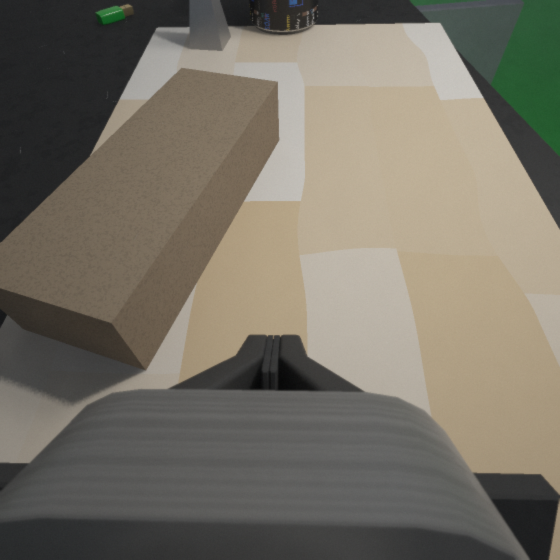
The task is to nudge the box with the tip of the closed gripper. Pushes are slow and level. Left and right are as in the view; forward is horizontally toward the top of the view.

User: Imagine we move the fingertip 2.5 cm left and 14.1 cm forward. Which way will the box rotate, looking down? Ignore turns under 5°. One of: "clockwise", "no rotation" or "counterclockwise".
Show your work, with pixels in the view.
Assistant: The push goes from (274, 363) to (231, 130).
In the view, it goes mostly up.
The center of mass is at (167, 189). Projected to the push's height, it's at (161, 171).
The push's line passes right of the center of mass.
Pushing up, right of the center of mass, turns it counterclockwise.
Answer: counterclockwise
